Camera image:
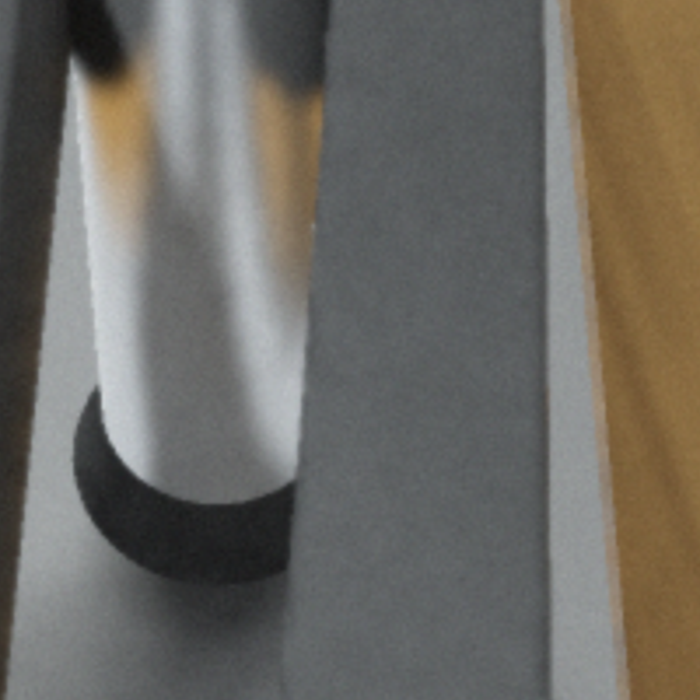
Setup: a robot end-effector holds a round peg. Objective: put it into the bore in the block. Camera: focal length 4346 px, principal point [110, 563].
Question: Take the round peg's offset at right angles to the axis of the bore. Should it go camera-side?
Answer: No.
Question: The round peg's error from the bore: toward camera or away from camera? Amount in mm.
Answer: Toward camera, 1 mm.
